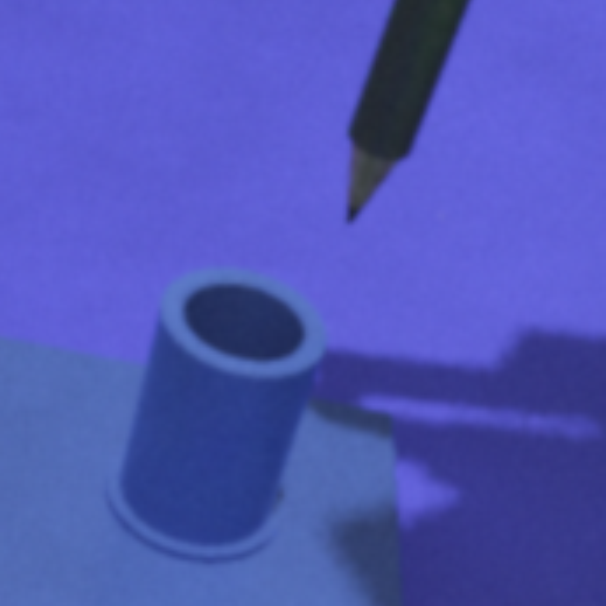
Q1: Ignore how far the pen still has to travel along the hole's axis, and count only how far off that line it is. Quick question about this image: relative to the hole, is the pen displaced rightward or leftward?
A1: It's displaced rightward.

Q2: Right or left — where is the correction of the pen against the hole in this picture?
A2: Left

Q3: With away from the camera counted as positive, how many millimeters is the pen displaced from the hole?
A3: 27 mm

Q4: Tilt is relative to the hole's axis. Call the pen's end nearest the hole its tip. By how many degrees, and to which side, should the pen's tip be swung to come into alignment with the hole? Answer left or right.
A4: 2 degrees, right
